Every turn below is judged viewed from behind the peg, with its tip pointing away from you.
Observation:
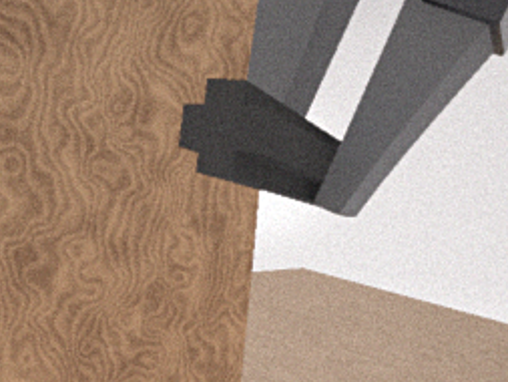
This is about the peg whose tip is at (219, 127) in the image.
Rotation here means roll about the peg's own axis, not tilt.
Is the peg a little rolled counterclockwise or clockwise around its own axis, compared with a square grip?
Clockwise
